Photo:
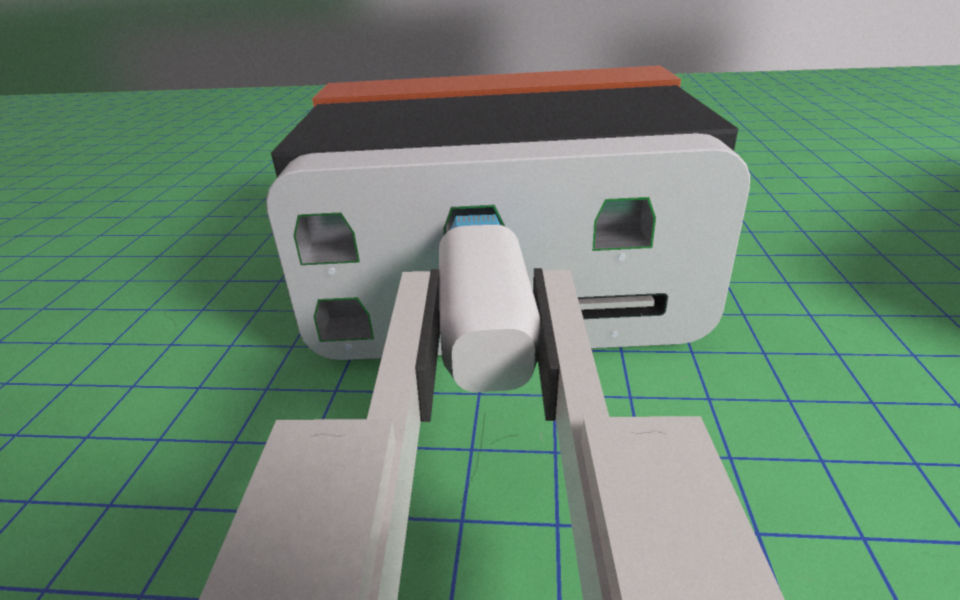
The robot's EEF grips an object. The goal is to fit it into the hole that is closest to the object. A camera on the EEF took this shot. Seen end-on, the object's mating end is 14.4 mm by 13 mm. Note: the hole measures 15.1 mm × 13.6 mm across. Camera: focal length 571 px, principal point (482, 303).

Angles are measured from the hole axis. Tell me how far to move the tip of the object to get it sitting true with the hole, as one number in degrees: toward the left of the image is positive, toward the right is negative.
-3°

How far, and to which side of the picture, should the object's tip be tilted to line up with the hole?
3° to the right

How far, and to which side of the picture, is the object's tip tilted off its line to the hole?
3° to the left

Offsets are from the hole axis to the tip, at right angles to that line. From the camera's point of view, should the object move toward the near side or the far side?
Toward the near side.

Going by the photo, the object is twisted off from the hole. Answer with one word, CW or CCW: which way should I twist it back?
CCW
